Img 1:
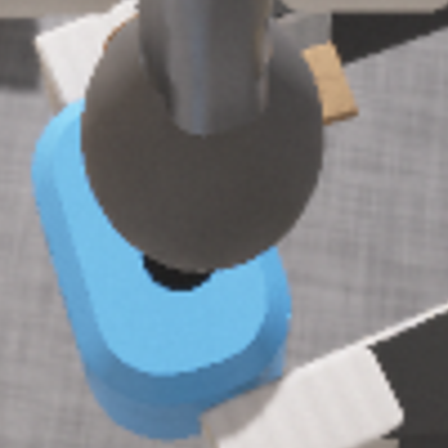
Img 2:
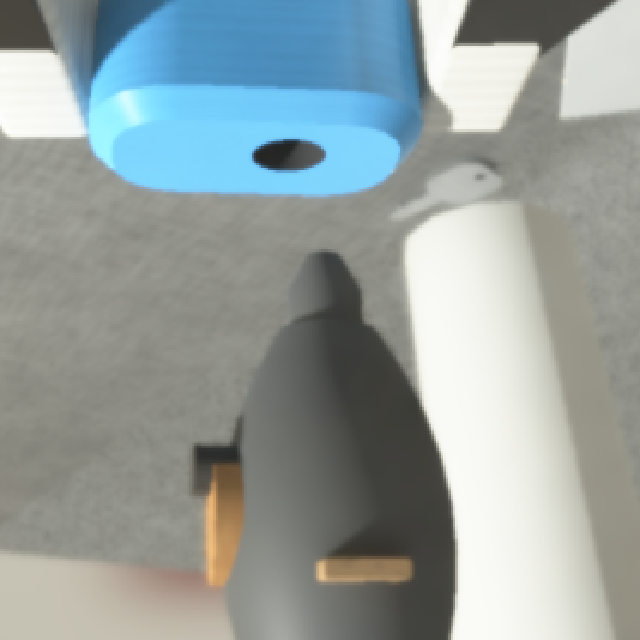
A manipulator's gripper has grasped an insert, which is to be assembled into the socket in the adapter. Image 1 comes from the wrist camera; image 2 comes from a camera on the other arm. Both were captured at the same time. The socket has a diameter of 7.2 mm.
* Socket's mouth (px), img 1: [180, 254]
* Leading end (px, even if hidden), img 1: [204, 236]
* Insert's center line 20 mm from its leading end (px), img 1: [202, 151]
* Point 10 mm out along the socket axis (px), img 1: [178, 218]
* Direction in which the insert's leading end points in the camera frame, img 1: [0.03, 0.45, 0.89]
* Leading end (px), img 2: [322, 256]
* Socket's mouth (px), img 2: [288, 156]
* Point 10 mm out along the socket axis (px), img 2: [292, 254]
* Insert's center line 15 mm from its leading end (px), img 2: [331, 429]
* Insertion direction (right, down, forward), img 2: [-0.01, -0.88, 0.47]
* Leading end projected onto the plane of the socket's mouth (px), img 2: [317, 149]
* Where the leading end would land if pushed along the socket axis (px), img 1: [204, 275]
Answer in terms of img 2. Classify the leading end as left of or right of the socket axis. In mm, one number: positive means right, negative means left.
3
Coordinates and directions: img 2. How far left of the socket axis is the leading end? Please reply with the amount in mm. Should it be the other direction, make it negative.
-3
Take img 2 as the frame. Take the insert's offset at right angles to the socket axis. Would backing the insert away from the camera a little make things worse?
No
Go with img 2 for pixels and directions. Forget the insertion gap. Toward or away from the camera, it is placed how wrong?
Too much toward the camera
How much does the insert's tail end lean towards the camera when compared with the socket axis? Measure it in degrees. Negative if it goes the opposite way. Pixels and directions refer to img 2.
0
